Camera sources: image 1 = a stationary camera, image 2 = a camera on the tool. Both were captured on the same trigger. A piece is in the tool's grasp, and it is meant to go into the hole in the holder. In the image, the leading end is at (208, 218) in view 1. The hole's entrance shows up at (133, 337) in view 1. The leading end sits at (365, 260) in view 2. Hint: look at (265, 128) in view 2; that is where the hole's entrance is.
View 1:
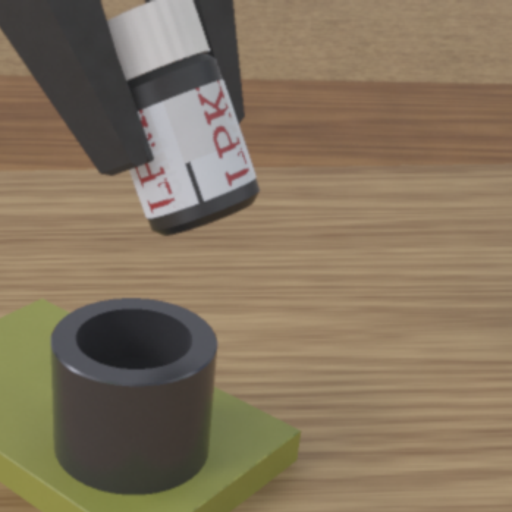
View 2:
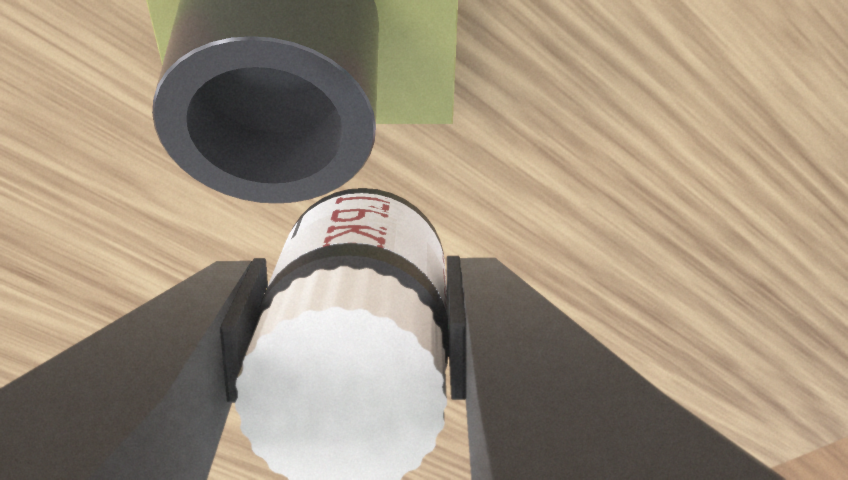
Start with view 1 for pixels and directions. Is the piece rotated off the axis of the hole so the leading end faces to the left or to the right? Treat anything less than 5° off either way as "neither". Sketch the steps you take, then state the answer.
Leading end at (208, 218)
30 mm back along its center line: (160, 84)
If it were straight, that would be at (218, 80)
The difference has a component of 56.3 px to the left
At about 4.89 px/mm, that's 56.3 / 4.89 = 11.5 mm
Its back end leans asin(11.5 / 30) = 23° that way, so its leading end points to the right
Final answer: Right
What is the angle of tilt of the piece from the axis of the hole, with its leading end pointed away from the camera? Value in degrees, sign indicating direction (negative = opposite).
-19
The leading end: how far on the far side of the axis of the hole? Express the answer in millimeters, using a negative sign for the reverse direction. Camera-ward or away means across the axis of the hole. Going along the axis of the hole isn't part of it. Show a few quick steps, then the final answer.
View 1: leading end at (208, 218), hole at (133, 337)
View 2: leading end at (365, 260), hole at (265, 128)
Let g be the gap along the axis, d the offset away from view 1's camera, and s the offset to the right in view 1
s ≈ 15.0 mm
In view 1 it looks 26.1 mm out along the axis: 0.85 g + 0.52 d - 0.02 s = 26.1
In view 2 it looks 17.7 mm out along the axis: 0.68 g - 0.58 d + 0.45 s = 17.7
Solving: g = 24.8 mm, d = 10.2 mm
Final answer: 10.2
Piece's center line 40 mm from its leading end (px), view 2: (344, 383)
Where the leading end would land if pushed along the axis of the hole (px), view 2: (369, 150)
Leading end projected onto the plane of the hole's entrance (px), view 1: (201, 318)
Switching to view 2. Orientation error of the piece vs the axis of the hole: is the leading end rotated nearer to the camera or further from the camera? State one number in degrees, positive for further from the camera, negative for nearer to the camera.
29
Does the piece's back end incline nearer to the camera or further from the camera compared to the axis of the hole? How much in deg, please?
Nearer, 29°
